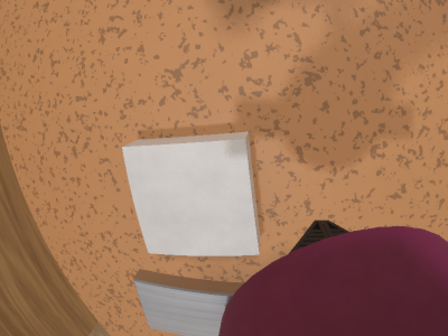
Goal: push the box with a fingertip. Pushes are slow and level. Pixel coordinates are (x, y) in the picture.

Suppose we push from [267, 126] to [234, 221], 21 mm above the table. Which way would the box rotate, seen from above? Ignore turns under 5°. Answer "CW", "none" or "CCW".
CW
